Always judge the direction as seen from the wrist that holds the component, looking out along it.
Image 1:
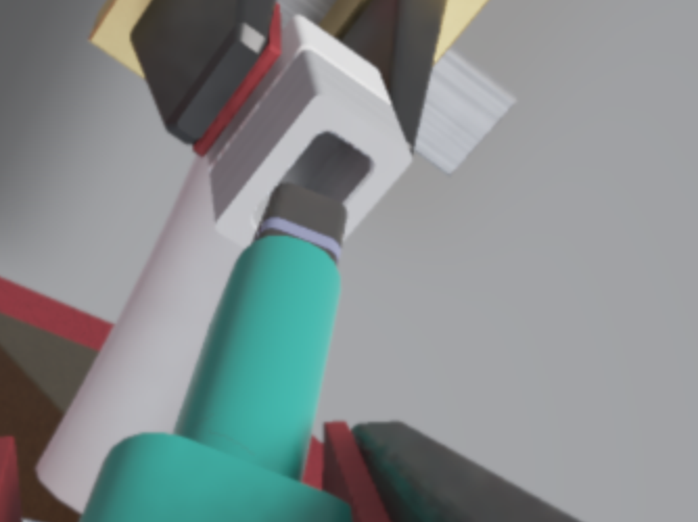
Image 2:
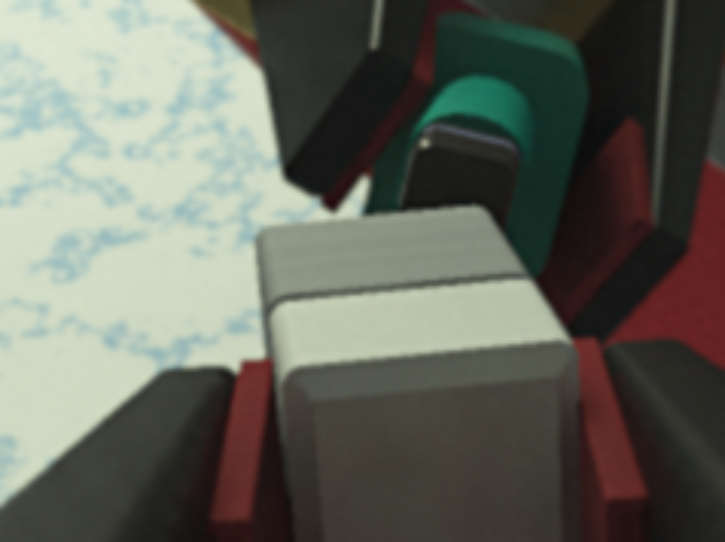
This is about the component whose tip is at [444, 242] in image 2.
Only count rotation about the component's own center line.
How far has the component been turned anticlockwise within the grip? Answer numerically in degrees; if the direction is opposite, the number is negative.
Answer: -20.0
